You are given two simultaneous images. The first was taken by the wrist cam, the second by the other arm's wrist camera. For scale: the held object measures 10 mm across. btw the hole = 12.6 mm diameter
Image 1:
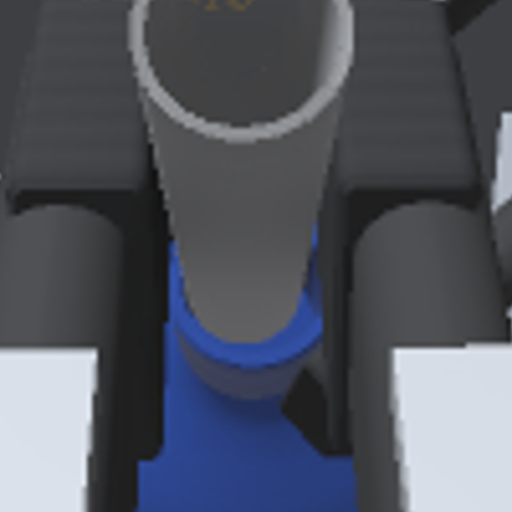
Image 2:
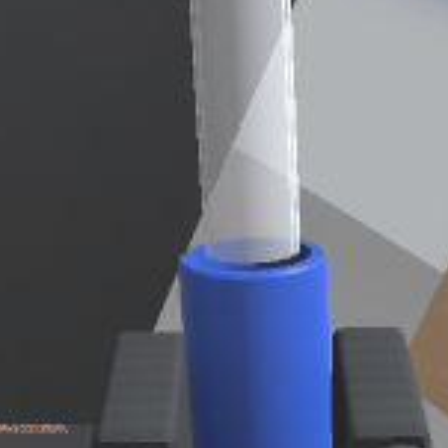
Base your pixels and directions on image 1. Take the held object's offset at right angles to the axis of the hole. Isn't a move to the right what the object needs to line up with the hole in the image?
Yes
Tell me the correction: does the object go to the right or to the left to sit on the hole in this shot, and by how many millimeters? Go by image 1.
To the right, 1 millimeter
